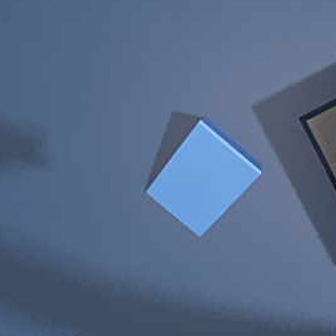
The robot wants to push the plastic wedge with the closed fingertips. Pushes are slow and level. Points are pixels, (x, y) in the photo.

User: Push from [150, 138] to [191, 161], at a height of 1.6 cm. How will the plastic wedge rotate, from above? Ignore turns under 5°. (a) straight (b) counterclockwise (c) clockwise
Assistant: a
